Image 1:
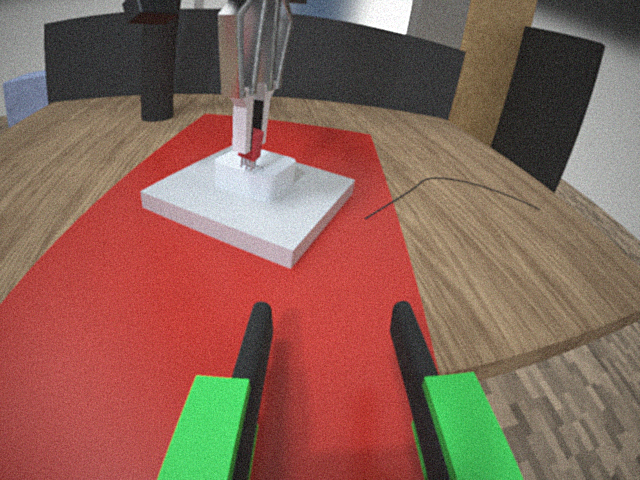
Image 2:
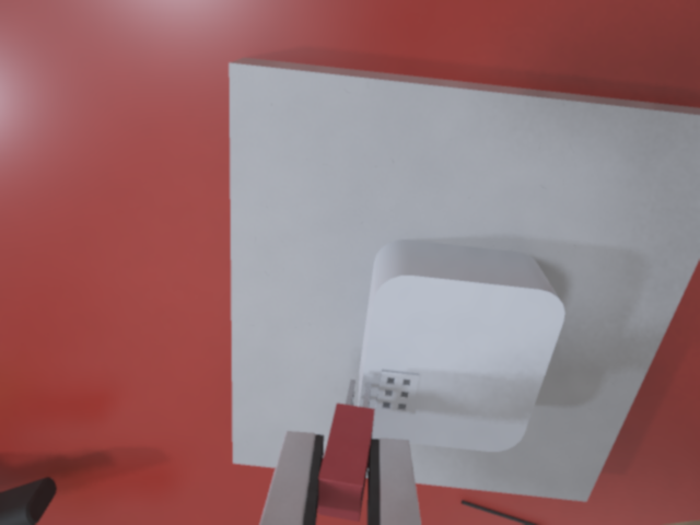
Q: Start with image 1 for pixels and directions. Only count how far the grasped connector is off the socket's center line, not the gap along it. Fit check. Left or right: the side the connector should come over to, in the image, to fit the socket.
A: Right
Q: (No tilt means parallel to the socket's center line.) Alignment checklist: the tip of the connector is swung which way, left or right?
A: left
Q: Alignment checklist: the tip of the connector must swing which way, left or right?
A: right
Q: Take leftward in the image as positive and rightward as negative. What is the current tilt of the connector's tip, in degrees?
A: 3°
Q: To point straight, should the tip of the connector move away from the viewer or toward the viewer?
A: toward
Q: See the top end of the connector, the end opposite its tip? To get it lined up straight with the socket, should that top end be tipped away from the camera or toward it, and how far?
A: Away from the camera, 9 degrees.
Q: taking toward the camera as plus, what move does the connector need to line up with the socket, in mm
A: -9.4 mm
